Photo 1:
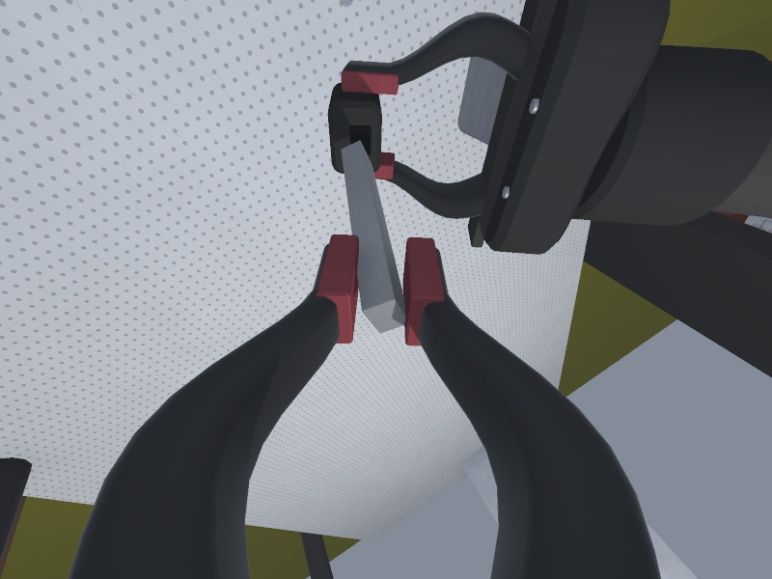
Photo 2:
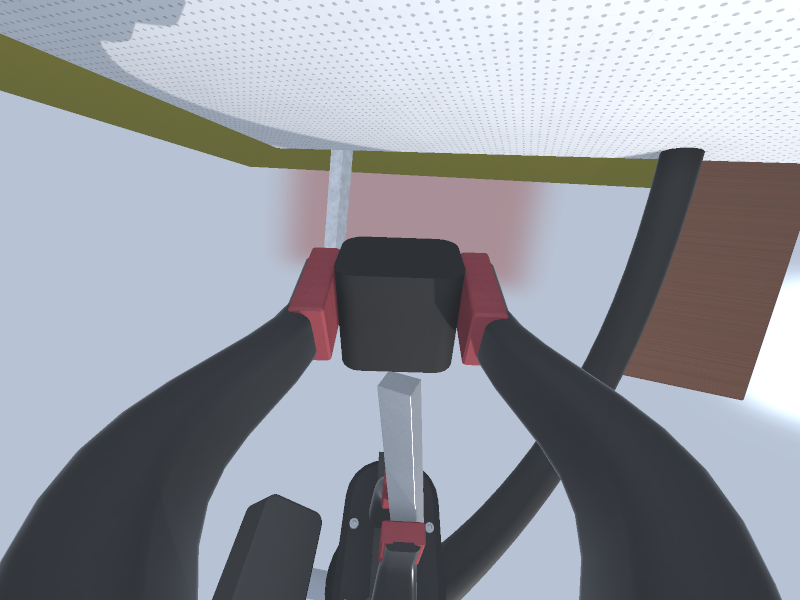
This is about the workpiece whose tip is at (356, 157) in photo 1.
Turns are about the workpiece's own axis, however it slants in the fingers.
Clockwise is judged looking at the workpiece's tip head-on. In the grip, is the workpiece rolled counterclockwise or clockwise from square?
clockwise
